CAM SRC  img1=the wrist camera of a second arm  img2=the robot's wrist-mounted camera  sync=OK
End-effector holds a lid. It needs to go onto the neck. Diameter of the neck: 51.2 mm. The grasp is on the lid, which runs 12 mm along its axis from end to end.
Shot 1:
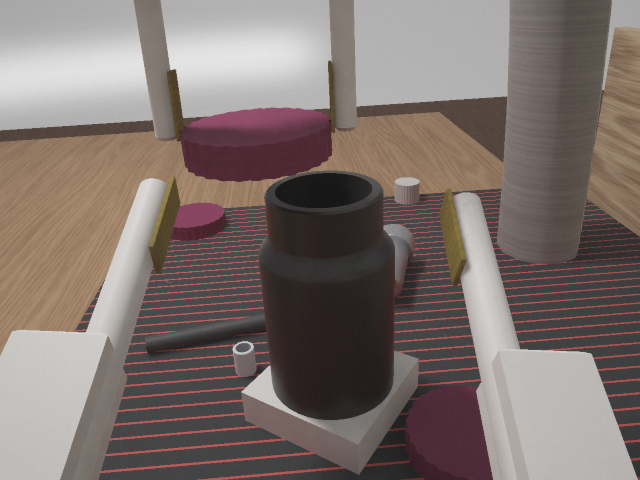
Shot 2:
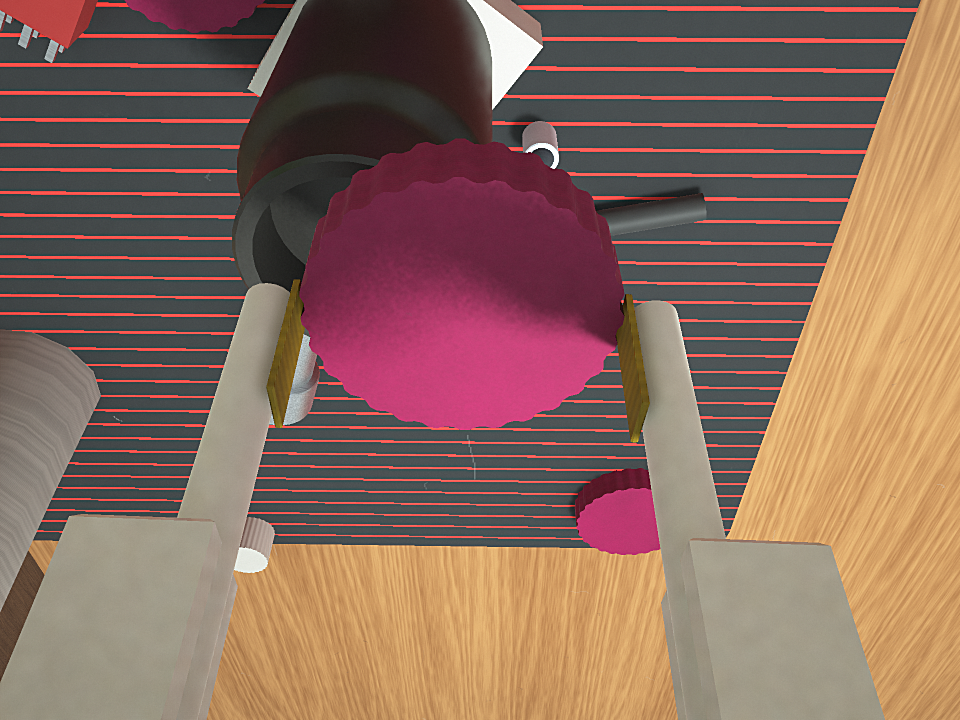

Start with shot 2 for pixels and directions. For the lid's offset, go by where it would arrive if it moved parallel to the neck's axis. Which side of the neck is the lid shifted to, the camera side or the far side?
The camera side, 15.3 mm.

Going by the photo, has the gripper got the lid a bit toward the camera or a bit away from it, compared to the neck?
A bit toward the camera, 15.3 mm.

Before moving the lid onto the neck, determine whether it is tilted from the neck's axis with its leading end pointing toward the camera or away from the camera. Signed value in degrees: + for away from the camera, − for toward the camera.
0

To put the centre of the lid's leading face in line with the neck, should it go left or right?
left

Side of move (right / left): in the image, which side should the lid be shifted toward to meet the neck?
Left

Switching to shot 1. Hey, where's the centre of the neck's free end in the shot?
(323, 189)

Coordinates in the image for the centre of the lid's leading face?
(259, 156)

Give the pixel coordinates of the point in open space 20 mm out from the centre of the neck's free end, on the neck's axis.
(321, 143)

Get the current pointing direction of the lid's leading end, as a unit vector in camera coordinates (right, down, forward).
[0.06, 0.90, 0.43]

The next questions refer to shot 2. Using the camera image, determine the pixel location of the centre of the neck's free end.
(350, 262)

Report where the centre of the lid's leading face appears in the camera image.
(463, 278)

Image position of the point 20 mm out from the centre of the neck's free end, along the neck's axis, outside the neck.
(337, 322)

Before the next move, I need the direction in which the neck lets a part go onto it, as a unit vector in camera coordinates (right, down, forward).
[0.02, -0.68, 0.73]

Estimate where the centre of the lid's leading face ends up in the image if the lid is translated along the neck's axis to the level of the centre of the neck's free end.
(465, 219)

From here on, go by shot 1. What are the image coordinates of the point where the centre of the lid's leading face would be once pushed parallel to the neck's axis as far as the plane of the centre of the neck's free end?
(264, 203)

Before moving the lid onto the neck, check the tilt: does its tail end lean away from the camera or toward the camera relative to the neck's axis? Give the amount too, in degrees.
0 deg
